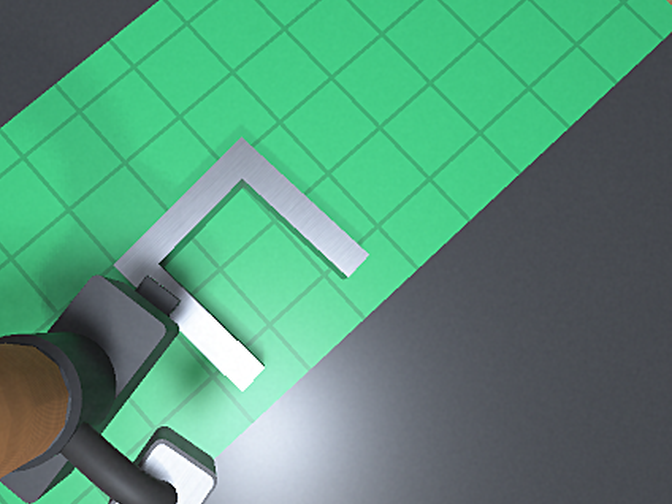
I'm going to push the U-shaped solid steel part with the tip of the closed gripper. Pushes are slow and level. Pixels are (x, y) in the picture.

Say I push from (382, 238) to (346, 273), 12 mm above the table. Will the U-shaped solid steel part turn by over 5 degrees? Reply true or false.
true
